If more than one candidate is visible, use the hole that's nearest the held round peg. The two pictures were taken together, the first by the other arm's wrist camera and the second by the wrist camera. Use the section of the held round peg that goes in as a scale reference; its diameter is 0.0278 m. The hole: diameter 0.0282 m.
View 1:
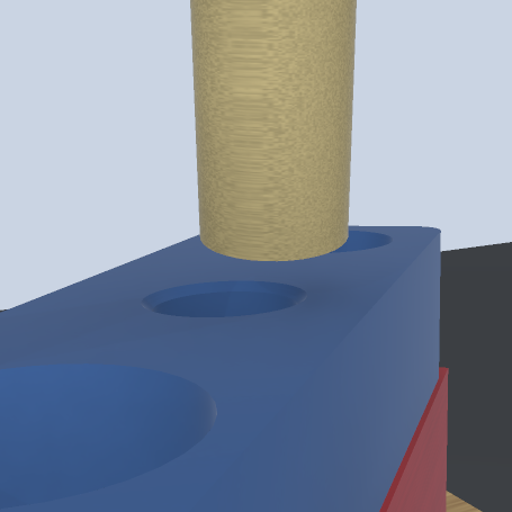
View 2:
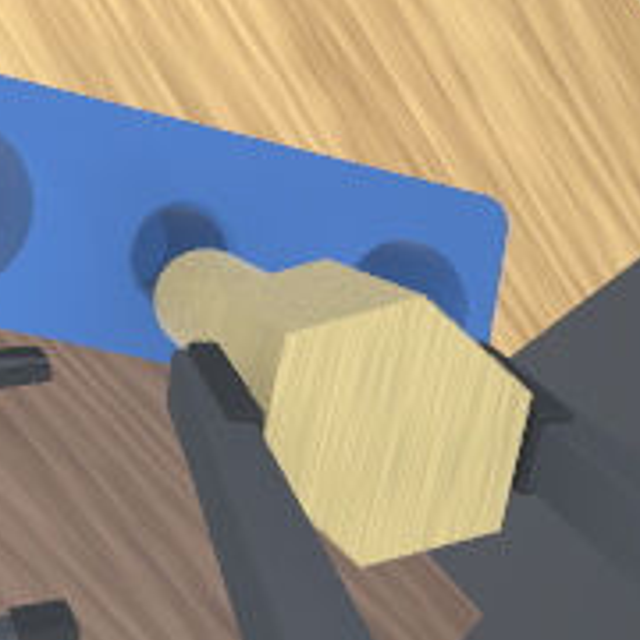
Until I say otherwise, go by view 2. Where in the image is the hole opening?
(184, 257)

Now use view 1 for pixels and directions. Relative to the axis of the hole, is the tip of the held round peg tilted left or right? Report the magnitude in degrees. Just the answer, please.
left, 1°

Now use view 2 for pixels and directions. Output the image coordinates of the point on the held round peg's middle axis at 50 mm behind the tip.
(284, 355)

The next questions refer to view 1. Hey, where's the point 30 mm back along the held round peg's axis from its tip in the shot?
(273, 70)

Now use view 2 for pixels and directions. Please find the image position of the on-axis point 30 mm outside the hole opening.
(243, 272)

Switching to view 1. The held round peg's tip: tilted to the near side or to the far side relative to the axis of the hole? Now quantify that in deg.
far side, 11°

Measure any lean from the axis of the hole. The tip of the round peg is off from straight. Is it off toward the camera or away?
away

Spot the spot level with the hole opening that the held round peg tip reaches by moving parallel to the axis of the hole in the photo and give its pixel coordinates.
(275, 296)

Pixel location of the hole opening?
(224, 297)

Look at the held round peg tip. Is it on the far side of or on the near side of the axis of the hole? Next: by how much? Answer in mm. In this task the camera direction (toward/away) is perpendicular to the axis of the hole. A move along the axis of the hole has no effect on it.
near side, 1 mm

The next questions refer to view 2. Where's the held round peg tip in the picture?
(207, 301)

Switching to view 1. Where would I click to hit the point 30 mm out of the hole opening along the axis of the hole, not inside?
(216, 138)

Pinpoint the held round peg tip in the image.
(273, 234)

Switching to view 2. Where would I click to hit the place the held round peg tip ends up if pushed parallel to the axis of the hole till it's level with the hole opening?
(185, 293)
